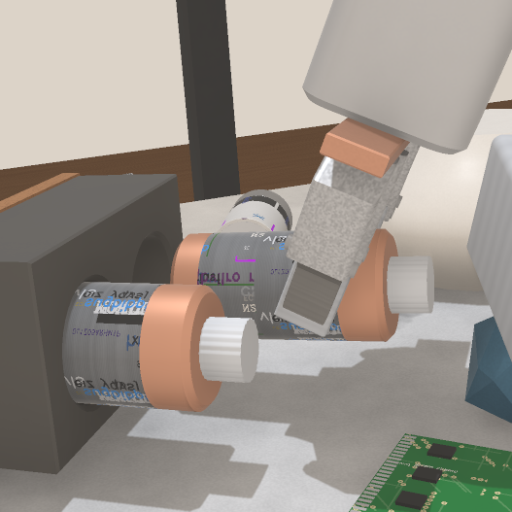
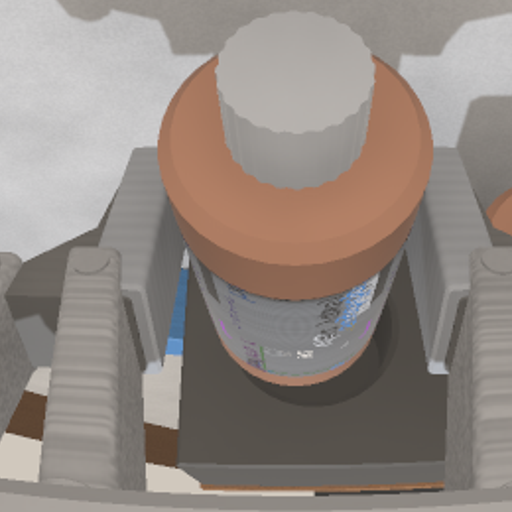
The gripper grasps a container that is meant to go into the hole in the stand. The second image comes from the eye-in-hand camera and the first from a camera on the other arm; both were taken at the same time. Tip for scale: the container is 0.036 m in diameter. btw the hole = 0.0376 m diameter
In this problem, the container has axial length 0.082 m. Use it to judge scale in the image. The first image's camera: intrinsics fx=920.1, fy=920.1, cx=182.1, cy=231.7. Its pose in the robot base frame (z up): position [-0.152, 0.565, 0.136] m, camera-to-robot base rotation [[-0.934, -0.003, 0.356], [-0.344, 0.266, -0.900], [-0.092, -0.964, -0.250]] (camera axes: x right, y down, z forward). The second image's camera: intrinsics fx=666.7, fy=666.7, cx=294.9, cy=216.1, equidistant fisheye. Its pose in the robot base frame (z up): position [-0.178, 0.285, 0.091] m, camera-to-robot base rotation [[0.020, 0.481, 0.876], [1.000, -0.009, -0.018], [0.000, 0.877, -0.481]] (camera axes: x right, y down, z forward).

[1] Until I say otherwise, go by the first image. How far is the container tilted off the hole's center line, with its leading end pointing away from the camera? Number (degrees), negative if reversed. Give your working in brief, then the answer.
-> Leading end at (188, 285)
50 mm back along its center line: (330, 285)
If it were straight, that would be at (331, 288)
The difference has a component of 1.0 px toward the camera
At about 0.63 px/mm, that's 1.0 / 0.63 = 1.6 mm
Its back end leans asin(1.6 / 50) = 2° that way, so its leading end points away from the camera
Answer: 2
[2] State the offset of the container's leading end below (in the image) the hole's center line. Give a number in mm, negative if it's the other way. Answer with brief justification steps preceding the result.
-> Leading end at (188, 285), hole at (155, 289)
Gap along the axis ≈ 10.7 mm
Pushed straight in, it lands at (159, 284)
Its miss has a component of 5.0 px up in the image
Scale that way ≈ 2.87 px/mm
Offset = 5.0 / 2.87 = 1.7 mm
Answer: -1.7
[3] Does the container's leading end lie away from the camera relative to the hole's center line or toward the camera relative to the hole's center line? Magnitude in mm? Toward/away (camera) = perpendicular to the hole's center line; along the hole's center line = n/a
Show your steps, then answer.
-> The first image: leading end at (188, 285), hole at (155, 289)
The second image: leading end at (295, 308), hole at (313, 322)
Let g be the gap along the axis, d the offset away from the first image's camera, and s the offset downward in the first image
s ≈ -1.7 mm
In the first image it looks 11.3 mm out along the axis: 0.92 g + 0.38 d = 11.3
In the second image it looks -4.1 mm across the axis (right is positive): -0.95 d + 0.31 s = -4.1
Solving: g = 10.7 mm, d = 3.8 mm
Answer: away, 3.8 mm
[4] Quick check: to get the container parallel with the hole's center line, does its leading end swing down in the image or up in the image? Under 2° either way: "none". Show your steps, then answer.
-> Leading end at (188, 285)
50 mm back along its center line: (330, 285)
If it were straight, that would be at (331, 288)
The difference has a component of 3.9 px up in the image
At about 3.06 px/mm, that's 3.9 / 3.06 = 1.3 mm
Its back end leans asin(1.3 / 50) = 1° that way, so its leading end points down in the image
Answer: none
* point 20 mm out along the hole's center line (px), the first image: (210, 291)
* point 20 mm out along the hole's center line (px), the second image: (314, 290)
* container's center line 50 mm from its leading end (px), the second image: (295, 201)
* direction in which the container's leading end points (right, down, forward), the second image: [0.00, 0.45, 0.89]
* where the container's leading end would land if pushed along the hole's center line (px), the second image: (296, 324)
